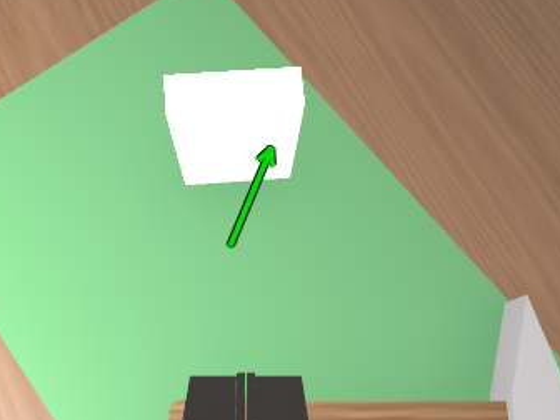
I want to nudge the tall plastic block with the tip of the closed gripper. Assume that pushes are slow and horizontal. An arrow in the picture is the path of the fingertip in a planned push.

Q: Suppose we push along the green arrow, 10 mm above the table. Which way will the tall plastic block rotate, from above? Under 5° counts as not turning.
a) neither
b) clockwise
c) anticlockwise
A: c
